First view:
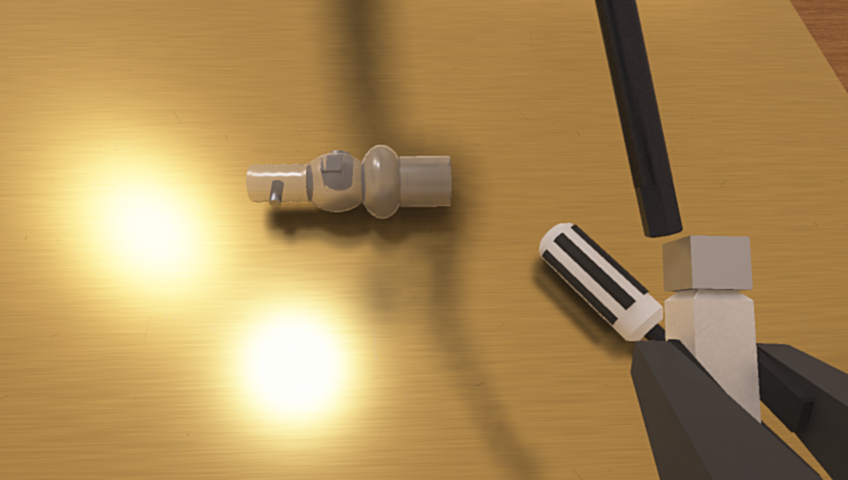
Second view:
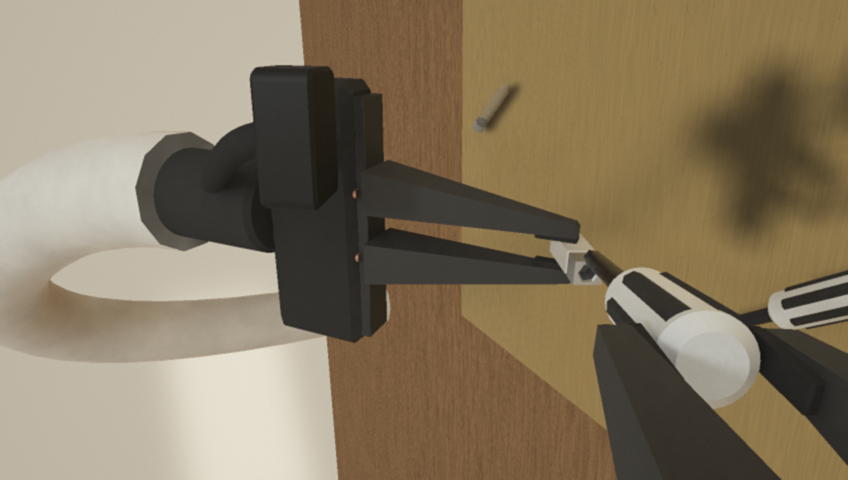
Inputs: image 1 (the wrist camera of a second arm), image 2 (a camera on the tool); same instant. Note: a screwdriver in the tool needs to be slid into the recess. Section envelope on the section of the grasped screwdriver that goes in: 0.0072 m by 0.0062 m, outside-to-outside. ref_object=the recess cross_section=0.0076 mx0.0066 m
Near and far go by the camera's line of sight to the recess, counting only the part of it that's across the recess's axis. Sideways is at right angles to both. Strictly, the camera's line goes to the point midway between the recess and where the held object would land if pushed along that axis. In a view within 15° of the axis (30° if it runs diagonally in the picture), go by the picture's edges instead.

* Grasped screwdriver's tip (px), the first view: (663, 234)
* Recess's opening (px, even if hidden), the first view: (703, 240)
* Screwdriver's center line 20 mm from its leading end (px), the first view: (642, 133)
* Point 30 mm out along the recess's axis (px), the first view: (696, 92)
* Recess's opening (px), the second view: (588, 273)
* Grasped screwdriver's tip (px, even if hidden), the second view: (592, 257)
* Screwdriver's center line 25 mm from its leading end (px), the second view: (603, 267)
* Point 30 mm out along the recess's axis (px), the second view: (615, 307)
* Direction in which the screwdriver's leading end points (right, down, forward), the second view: [0.13, -0.11, 0.99]
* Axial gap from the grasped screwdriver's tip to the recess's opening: 1 mm
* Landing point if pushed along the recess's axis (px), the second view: (591, 256)
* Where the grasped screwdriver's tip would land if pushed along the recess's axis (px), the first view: (664, 239)

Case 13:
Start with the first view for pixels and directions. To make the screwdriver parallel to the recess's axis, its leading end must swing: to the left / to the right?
Left

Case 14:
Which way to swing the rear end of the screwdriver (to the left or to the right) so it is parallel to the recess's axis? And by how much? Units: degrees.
Right, 8 deg

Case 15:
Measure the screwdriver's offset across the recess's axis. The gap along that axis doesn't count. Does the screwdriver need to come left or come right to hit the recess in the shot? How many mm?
Right, 7 mm

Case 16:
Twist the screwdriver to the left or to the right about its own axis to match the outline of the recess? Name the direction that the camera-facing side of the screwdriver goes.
Right

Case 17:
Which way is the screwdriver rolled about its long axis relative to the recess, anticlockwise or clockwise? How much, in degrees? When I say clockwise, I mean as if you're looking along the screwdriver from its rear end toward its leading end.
Clockwise, 7 deg

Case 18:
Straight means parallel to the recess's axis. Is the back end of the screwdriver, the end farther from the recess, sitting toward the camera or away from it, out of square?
Toward the camera
